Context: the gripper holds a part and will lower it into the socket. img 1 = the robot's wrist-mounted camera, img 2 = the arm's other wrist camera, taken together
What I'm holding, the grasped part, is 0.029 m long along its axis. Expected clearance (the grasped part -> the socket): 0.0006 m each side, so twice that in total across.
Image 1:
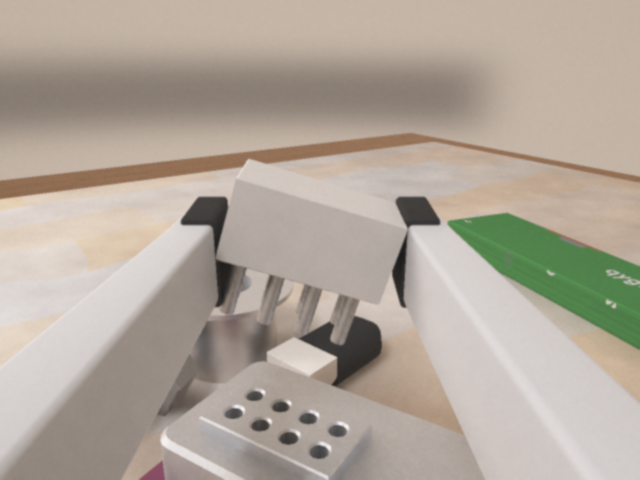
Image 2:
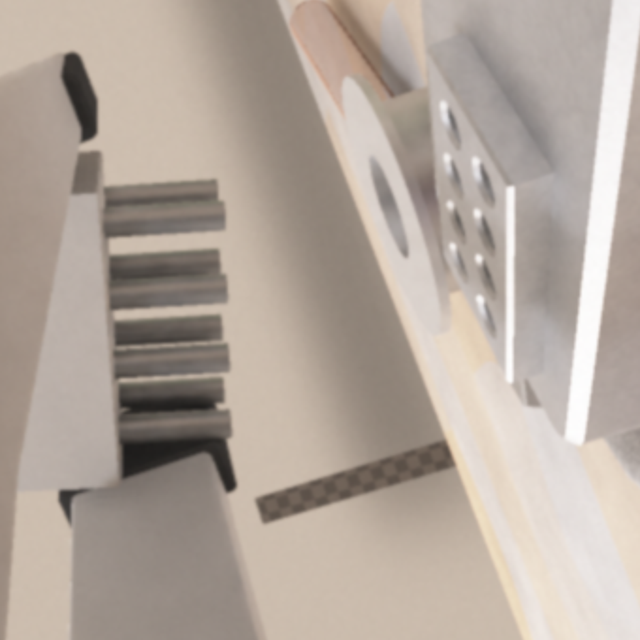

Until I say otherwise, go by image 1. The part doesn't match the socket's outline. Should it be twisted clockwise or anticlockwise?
clockwise

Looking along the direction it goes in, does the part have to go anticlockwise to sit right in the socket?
No

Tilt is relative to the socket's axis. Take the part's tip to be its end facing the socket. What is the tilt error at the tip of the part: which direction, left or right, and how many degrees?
Left, 16°

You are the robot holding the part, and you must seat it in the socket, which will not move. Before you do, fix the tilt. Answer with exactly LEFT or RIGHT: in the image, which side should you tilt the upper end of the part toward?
LEFT
